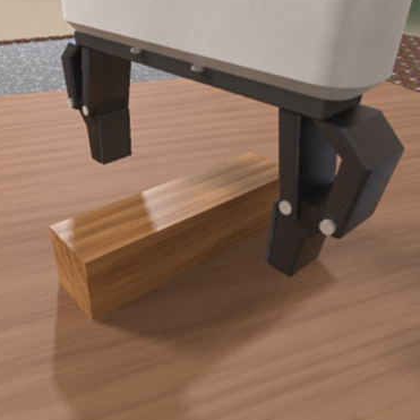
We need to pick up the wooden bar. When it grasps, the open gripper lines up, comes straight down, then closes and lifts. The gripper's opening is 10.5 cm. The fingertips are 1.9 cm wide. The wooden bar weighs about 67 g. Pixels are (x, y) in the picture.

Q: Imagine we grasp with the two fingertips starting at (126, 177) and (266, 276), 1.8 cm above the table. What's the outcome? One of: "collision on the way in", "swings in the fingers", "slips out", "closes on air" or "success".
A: success
